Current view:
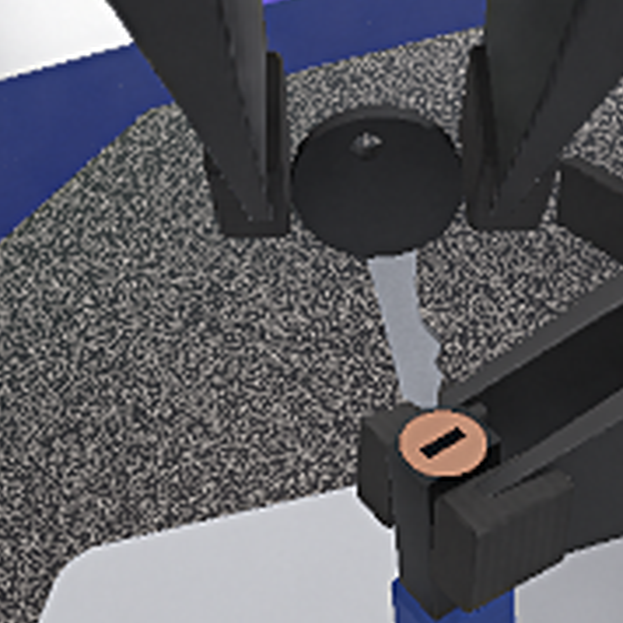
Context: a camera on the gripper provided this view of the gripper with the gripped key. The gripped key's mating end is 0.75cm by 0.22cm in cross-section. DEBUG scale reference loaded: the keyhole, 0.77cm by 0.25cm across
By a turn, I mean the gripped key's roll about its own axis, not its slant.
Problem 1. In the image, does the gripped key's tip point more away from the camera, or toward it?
away

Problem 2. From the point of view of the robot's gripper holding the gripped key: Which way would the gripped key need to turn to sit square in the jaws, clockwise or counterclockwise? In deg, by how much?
0 degrees

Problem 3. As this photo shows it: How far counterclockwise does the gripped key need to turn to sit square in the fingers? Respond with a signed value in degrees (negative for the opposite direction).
0
